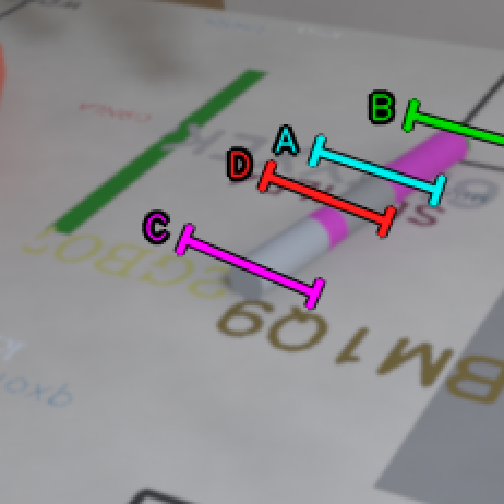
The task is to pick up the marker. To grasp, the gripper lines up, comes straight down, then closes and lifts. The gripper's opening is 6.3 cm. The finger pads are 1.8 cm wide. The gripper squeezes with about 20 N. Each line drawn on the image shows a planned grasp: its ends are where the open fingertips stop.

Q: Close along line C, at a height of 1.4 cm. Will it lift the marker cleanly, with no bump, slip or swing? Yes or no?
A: No
